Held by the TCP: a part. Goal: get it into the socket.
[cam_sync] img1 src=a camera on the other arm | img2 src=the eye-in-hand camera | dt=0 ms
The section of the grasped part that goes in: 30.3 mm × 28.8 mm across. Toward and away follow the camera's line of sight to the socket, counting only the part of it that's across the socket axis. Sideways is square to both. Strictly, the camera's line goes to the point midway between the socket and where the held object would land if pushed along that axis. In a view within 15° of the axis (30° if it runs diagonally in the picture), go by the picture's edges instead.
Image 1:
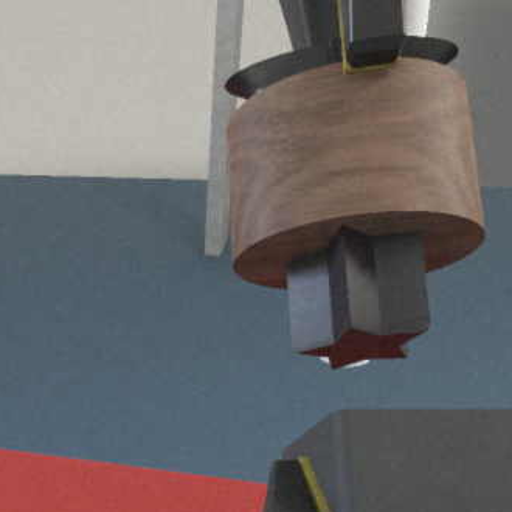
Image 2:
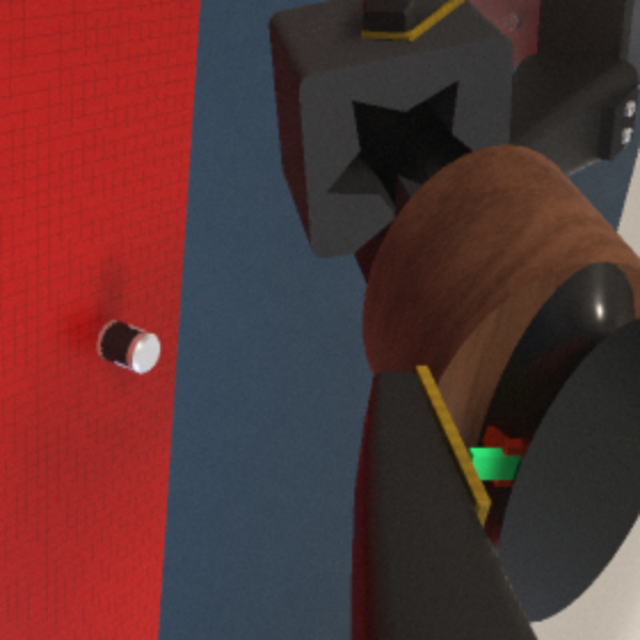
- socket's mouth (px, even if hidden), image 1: x=399, y=434
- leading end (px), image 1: x=361, y=349
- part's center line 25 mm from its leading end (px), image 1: x=353, y=252
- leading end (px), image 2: x=431, y=229
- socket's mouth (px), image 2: x=405, y=155
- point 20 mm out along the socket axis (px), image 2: x=431, y=197
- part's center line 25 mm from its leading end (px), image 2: x=469, y=295
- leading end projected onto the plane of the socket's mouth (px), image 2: x=404, y=184
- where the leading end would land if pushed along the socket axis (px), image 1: x=368, y=434
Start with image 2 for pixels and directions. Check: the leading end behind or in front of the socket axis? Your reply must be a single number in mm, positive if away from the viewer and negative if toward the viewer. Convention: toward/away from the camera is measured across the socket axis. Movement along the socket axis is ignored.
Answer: 6
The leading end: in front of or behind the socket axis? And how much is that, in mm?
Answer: 6 mm behind
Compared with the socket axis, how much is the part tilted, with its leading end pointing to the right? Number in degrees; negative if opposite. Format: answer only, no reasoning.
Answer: 0
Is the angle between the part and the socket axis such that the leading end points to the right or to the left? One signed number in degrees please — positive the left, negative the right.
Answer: 0
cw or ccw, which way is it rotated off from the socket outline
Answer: cw
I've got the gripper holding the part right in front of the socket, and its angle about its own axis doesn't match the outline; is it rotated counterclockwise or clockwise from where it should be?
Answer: It's rotated 11° clockwise from where it should be.
